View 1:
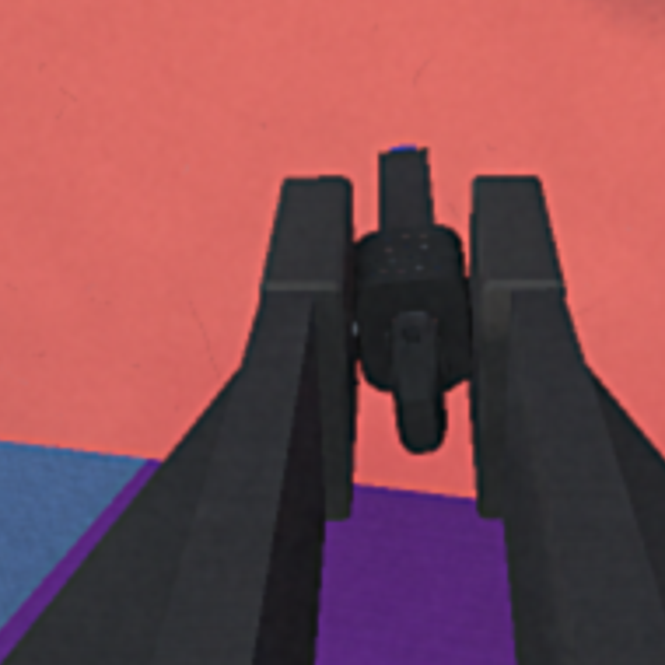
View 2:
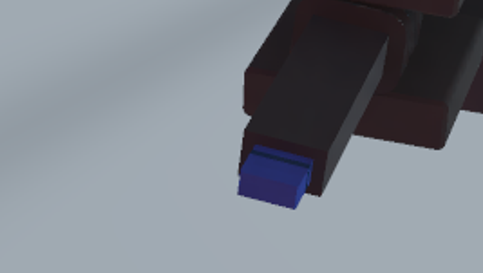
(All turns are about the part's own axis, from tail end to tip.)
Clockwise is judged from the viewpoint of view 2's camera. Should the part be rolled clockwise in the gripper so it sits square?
no
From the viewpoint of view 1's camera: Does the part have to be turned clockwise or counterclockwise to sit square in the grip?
clockwise
